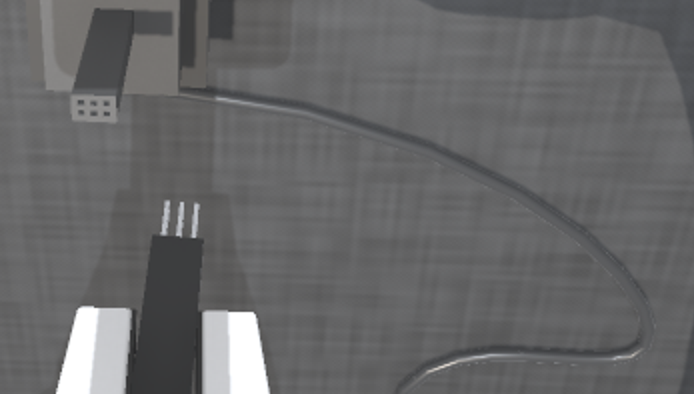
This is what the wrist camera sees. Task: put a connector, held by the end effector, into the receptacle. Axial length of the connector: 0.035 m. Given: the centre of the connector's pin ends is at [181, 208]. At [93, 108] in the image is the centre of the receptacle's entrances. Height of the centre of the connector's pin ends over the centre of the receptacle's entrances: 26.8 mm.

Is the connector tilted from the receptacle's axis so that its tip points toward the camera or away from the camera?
toward
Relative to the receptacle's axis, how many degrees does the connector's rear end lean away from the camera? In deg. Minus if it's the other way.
9
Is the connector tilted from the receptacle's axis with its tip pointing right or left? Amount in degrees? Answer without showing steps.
0°
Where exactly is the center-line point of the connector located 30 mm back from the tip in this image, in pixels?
[163, 374]
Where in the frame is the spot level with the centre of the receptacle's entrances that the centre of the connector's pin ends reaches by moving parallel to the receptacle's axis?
[190, 111]
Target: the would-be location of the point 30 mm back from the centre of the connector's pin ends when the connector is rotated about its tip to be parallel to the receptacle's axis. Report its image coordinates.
[169, 355]
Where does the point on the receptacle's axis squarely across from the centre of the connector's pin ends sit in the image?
[71, 204]
